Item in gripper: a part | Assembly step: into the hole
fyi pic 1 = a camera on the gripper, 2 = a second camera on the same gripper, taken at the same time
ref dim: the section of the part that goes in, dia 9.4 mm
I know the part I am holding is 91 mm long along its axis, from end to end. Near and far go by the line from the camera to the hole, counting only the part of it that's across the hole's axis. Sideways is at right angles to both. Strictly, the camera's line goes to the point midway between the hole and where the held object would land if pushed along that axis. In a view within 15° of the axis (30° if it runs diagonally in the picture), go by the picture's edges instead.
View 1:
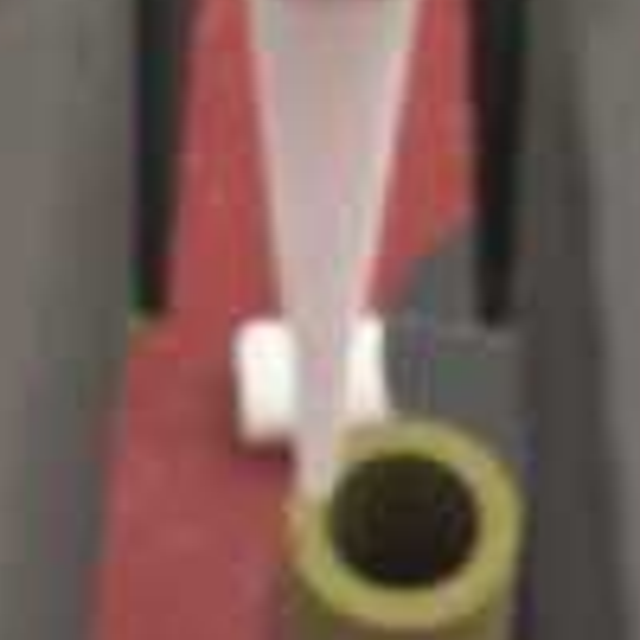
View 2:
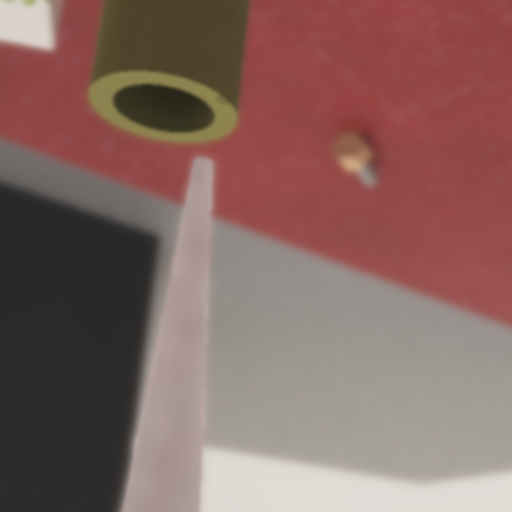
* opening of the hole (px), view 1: (403, 520)
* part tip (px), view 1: (318, 484)
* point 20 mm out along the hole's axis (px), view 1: (414, 347)
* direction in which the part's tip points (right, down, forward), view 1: [-0.01, 0.69, 0.72]
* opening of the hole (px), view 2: (164, 109)
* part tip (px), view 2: (203, 161)
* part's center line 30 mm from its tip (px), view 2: (168, 459)
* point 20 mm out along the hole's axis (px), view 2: (140, 290)
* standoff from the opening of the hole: 7 mm
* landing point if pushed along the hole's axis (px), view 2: (210, 100)
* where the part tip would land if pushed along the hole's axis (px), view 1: (316, 541)
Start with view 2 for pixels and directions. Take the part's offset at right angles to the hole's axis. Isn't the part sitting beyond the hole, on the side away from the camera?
No
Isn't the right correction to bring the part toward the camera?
No
